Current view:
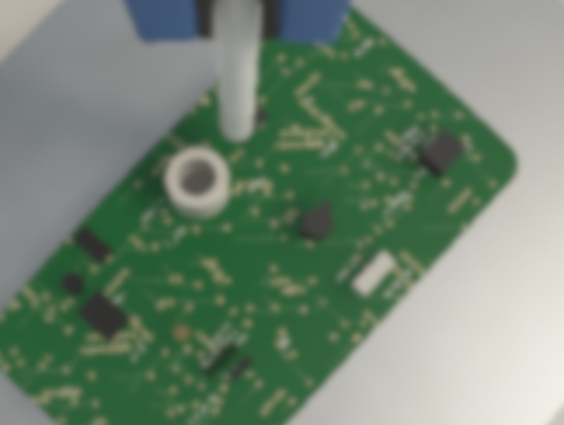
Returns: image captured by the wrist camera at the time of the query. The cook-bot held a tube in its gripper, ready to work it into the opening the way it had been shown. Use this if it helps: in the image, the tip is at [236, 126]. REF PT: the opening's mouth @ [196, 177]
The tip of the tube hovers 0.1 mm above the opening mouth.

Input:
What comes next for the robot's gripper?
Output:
Move the tube 10 mm left and 11 mm to the near side. Then push it straight in.
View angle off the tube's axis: 18.0°
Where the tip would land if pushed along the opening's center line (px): [236, 126]
